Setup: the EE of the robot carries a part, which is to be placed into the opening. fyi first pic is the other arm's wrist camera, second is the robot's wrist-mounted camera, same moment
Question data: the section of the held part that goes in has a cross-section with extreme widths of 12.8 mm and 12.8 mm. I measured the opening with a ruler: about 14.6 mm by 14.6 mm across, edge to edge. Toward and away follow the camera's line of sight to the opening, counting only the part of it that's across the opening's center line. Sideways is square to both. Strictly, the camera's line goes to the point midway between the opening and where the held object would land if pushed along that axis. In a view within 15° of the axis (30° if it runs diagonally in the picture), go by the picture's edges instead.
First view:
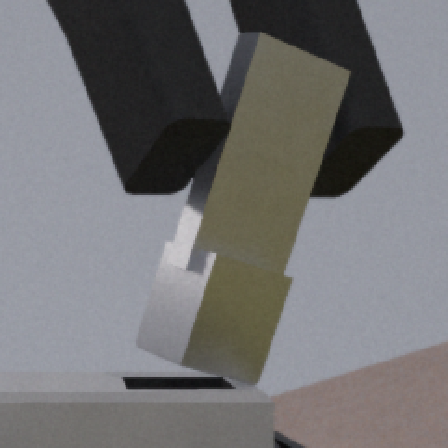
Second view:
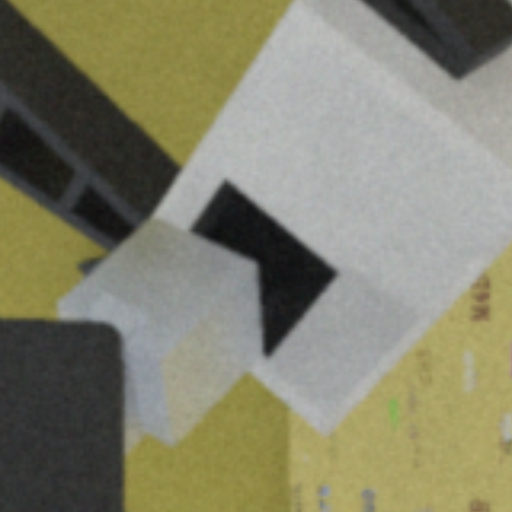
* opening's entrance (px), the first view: (176, 382)
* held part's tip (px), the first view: (194, 366)
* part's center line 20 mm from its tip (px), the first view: (240, 224)
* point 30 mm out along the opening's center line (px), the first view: (179, 163)
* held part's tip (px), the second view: (210, 282)
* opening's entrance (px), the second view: (247, 270)
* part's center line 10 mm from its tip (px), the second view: (148, 343)
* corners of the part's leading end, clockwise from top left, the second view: (157, 217), (256, 263), (263, 347), (169, 299)
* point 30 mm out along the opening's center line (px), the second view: (82, 422)
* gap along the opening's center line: 3 mm
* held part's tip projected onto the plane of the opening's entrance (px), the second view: (222, 271)
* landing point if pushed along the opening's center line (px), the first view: (194, 384)
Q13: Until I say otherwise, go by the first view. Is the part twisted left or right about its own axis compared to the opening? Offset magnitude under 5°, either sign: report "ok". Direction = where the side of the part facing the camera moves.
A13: right
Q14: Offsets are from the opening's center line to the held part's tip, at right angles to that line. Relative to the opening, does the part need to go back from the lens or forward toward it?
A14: Back from the lens, 2 mm.
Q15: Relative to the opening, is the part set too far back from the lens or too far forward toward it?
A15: Too far forward toward the lens, 2 mm.
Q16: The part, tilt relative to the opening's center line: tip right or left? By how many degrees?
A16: 17° left
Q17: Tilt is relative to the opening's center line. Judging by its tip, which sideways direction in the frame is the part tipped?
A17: Left
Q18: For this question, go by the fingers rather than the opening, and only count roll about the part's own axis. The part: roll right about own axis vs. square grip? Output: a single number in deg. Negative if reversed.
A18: -1
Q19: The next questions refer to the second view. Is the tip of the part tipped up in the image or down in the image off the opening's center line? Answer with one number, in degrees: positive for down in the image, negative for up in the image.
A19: -2
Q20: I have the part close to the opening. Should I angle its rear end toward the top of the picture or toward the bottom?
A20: Top
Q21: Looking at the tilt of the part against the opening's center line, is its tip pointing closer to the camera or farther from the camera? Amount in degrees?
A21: 17° closer
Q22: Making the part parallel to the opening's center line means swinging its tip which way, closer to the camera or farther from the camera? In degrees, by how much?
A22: 17° farther
